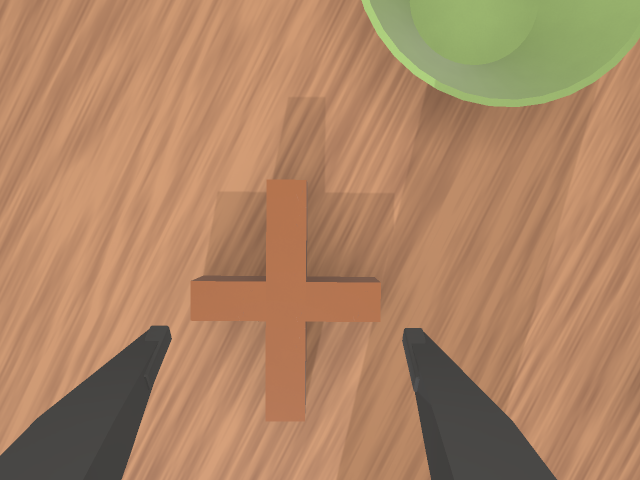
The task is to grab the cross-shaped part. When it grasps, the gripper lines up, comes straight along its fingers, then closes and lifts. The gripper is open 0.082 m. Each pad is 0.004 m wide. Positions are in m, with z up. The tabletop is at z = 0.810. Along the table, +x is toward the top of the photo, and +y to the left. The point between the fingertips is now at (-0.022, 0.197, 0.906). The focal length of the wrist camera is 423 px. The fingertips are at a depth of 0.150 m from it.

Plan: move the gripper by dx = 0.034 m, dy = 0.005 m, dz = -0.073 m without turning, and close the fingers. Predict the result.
It's held firmly, and lifts cleanly.

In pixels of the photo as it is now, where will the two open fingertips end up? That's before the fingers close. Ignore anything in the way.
(208, 232) and (365, 234)

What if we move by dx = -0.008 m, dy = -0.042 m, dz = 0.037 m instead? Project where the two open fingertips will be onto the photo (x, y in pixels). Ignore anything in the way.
(282, 396) and (587, 399)

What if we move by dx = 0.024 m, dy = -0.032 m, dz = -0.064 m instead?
(278, 252) and (441, 254)
